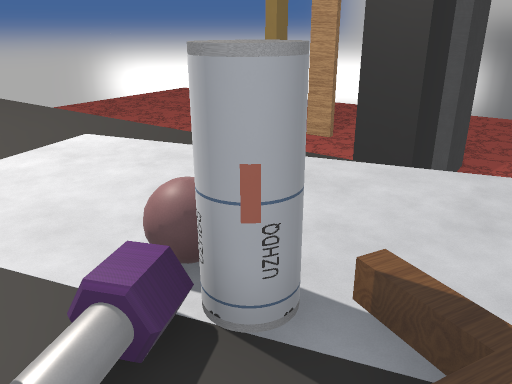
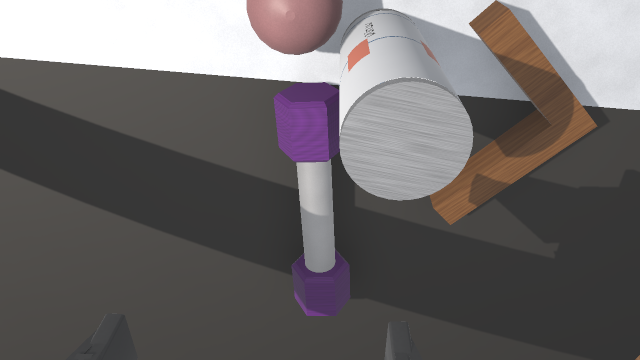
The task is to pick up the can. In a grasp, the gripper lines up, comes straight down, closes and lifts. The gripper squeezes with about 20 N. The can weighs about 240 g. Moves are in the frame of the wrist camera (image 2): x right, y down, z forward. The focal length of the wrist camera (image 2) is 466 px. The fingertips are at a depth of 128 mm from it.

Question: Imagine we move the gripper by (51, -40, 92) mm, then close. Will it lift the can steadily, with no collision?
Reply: No
